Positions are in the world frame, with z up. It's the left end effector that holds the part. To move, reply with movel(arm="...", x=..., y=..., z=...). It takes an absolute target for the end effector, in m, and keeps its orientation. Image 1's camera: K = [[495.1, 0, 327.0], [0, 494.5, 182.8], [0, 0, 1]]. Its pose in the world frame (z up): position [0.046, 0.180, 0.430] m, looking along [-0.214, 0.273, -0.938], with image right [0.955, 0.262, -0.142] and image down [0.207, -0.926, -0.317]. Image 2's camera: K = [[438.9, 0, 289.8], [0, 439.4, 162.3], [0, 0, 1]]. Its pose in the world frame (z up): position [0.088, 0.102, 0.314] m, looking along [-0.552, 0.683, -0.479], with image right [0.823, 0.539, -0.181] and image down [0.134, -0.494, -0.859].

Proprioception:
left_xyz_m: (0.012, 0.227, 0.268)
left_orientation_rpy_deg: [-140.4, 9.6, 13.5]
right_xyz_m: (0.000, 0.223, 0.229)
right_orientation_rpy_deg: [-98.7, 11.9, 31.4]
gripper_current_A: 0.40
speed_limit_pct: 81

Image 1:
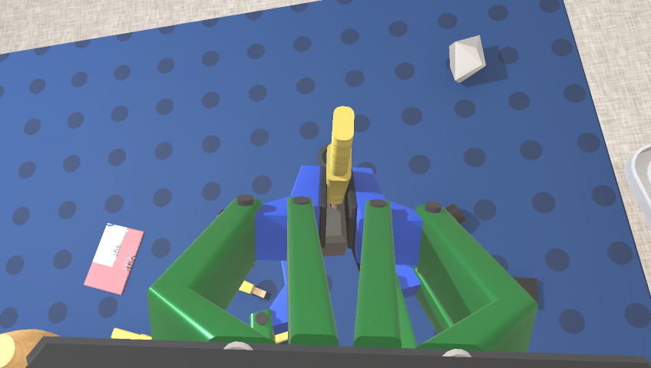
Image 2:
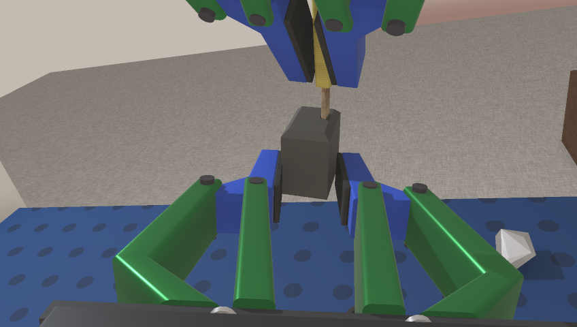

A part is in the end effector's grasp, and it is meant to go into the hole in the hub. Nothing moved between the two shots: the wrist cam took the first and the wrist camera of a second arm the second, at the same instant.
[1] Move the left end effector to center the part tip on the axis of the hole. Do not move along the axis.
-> movel(arm="left", x=0.011, y=0.227, z=0.268)
